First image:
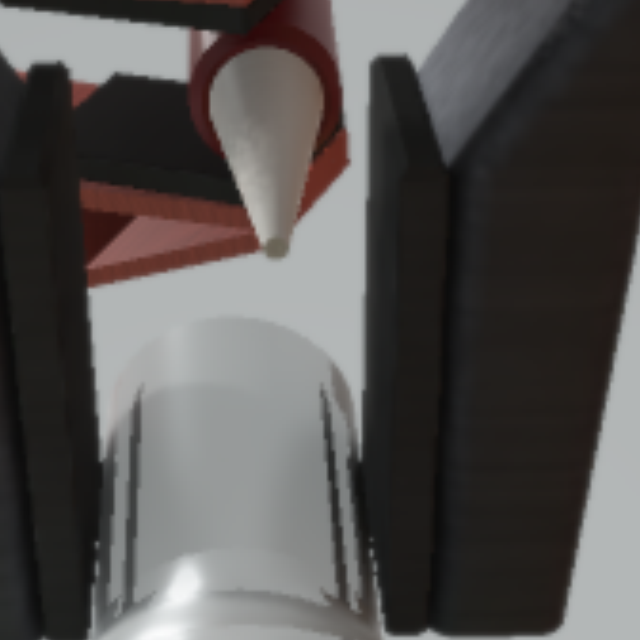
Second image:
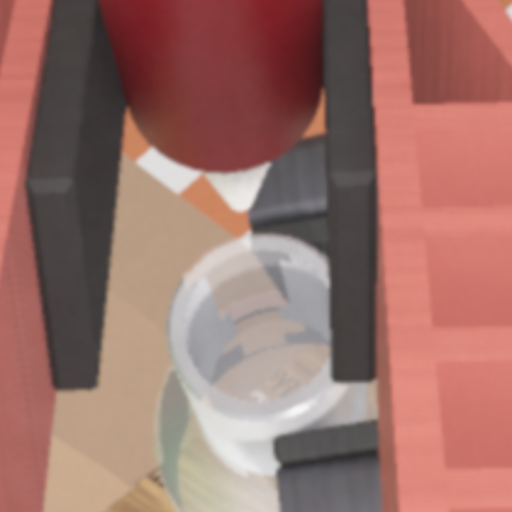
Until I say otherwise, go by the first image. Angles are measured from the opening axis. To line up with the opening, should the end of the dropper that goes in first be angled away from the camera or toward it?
toward
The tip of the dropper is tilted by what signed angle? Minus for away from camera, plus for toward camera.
-2°
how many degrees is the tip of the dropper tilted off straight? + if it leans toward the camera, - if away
-2°
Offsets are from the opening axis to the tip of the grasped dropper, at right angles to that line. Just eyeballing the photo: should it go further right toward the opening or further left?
It should go further left.
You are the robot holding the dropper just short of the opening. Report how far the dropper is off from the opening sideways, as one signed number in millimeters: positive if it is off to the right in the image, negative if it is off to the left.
+4 mm
